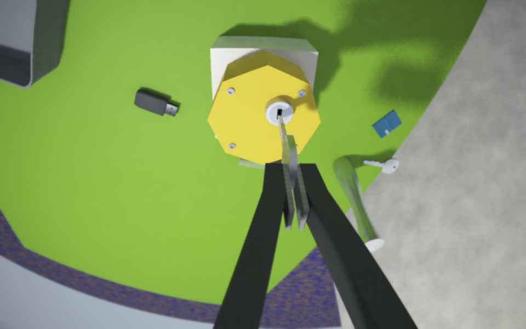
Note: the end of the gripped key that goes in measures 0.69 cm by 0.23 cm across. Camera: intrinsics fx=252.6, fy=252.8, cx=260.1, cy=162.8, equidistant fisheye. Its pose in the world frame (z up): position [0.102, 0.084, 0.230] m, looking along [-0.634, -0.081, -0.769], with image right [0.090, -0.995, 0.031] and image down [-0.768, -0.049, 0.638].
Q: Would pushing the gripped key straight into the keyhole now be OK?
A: Yes. It's lined up and straight, so guide it straight in.
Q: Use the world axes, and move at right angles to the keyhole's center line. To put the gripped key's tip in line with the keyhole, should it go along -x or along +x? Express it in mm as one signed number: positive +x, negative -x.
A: 0.0
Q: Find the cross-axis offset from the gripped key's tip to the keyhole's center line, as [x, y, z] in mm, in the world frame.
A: [0.0, 0.0, 0.0]
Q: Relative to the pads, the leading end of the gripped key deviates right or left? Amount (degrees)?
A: 0 degrees
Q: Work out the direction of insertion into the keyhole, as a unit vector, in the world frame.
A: [0.00, 0.00, -1.00]
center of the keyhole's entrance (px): (279, 114)
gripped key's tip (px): (279, 116)
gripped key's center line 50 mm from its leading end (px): (290, 170)
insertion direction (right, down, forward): [-0.03, -0.64, 0.77]
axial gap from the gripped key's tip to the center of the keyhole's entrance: 3.4 mm
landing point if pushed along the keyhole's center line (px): (279, 114)
